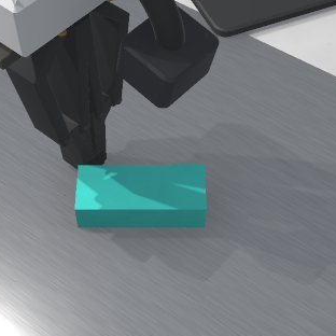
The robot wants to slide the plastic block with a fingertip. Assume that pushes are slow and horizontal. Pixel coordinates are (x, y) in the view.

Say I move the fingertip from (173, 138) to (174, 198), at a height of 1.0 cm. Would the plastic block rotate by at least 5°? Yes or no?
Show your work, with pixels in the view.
In the view, it goes mostly down.
The center of mass is at (141, 196).
The push's line passes right of the center of mass.
Pushing down, right of the center of mass, turns it clockwise.
Answer: Yes
